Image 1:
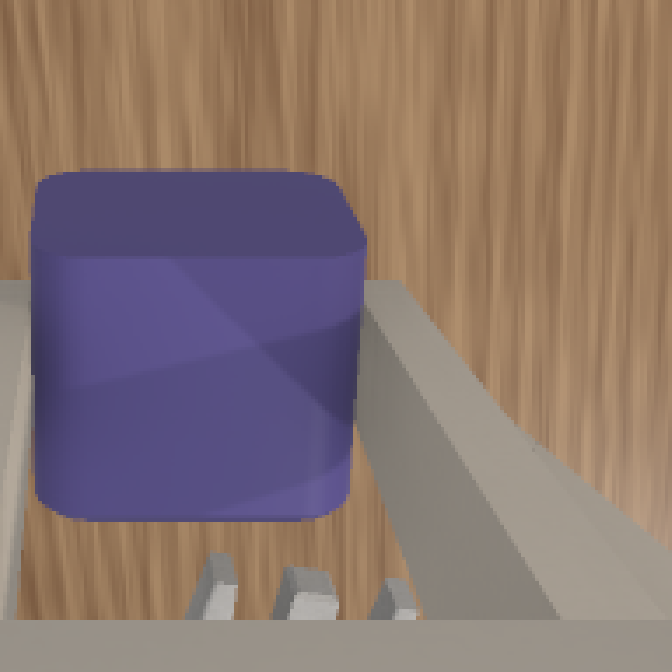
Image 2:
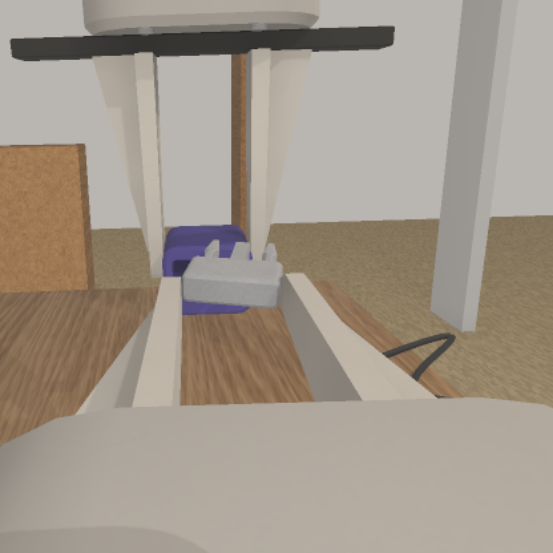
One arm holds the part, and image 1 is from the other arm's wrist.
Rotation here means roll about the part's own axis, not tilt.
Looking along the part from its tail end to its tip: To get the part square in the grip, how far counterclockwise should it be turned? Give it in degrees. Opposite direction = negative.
2

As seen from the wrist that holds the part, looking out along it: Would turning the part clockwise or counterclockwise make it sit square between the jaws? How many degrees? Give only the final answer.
Counterclockwise, 2 degrees
